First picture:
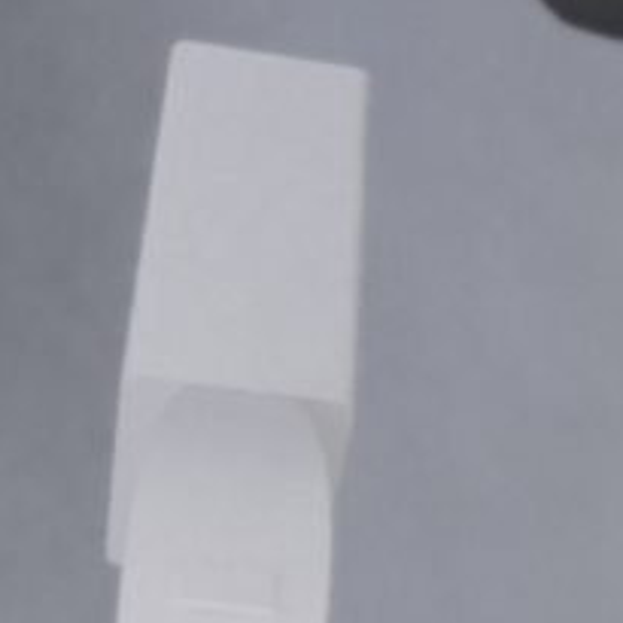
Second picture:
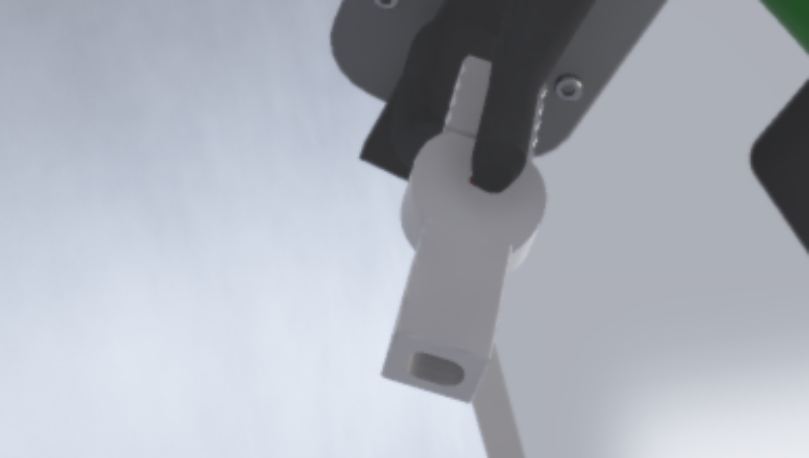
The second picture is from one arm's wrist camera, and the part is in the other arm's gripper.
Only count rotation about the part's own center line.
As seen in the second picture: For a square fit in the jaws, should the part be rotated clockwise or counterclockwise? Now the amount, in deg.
10 degrees clockwise
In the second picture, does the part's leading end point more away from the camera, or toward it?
Toward
